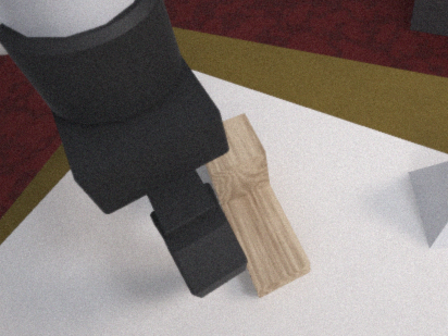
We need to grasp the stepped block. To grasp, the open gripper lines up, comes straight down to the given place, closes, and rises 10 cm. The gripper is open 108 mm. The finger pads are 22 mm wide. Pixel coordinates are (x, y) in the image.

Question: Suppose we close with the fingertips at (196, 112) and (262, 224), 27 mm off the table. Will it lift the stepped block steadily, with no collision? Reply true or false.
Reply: true
